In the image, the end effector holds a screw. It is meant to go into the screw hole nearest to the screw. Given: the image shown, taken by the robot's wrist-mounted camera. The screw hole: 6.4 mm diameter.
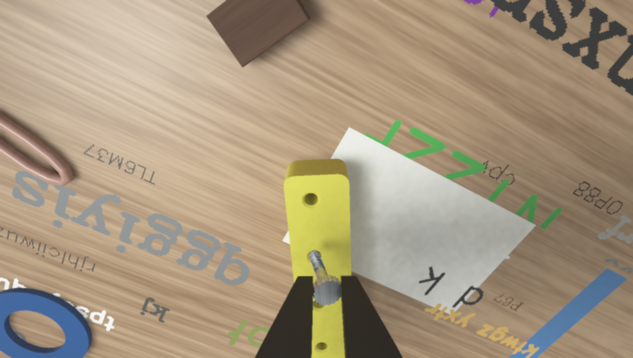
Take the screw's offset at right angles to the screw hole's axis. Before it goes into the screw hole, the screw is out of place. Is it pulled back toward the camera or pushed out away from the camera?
Pulled back

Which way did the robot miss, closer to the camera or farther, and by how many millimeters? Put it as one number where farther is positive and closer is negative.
-7 mm

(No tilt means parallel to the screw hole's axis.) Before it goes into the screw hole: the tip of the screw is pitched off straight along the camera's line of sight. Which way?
Away from the lens

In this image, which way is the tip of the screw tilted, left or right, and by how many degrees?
Left, 13 degrees

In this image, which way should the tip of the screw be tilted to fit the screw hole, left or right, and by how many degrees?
Right, 13 degrees
